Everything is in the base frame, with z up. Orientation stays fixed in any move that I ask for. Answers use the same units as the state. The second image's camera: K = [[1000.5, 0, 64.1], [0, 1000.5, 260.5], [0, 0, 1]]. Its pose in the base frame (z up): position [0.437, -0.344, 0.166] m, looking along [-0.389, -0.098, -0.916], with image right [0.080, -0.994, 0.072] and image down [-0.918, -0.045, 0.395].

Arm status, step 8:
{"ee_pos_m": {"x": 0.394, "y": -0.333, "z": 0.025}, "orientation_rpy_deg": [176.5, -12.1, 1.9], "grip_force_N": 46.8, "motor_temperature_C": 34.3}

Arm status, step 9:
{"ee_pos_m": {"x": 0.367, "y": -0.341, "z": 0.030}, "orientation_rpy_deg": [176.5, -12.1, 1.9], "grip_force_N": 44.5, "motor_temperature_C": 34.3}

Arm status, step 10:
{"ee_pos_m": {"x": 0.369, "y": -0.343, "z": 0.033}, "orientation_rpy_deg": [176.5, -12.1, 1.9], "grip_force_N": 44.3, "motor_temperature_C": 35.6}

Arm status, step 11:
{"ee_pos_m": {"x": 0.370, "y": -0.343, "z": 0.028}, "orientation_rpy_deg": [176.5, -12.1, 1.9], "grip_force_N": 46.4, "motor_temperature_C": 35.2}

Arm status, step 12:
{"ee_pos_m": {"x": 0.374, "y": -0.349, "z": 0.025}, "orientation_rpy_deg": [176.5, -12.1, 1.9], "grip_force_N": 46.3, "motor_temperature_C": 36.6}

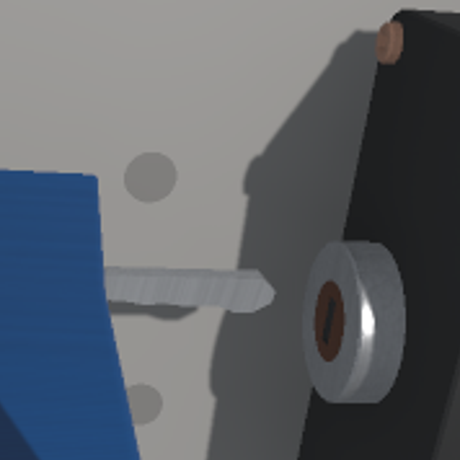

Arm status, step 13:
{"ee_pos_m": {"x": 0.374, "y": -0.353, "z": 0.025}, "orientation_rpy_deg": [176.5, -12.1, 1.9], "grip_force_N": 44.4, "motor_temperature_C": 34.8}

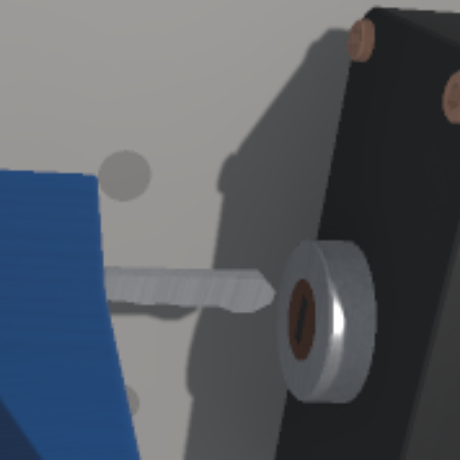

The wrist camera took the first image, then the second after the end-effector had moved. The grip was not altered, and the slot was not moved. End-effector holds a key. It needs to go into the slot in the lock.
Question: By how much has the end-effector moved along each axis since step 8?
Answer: {"x": -0.020, "y": -0.020, "z": 0.000}
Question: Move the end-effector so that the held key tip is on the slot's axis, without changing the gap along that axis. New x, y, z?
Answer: {"x": 0.371, "y": -0.353, "z": 0.029}
